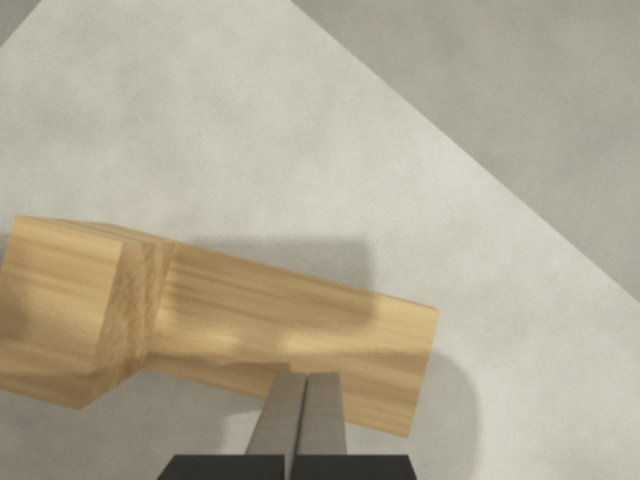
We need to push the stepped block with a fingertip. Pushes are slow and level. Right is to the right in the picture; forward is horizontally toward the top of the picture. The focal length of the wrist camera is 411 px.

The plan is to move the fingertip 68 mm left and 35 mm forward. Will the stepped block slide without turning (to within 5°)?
Yes
